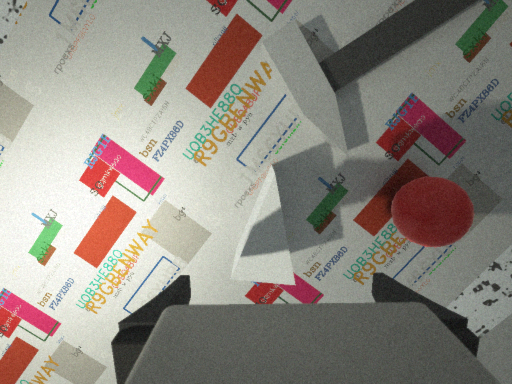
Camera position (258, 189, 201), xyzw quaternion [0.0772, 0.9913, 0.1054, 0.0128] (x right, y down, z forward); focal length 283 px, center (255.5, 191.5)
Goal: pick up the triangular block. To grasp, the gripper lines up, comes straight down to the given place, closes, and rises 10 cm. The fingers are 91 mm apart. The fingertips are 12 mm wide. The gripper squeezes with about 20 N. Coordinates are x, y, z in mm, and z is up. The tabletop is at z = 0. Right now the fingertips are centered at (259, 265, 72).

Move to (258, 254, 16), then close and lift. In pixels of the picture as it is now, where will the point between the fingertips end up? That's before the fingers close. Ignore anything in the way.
(273, 226)

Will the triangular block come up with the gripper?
Yes

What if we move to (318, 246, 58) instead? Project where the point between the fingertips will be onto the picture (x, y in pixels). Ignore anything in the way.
(165, 253)

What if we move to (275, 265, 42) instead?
(250, 261)
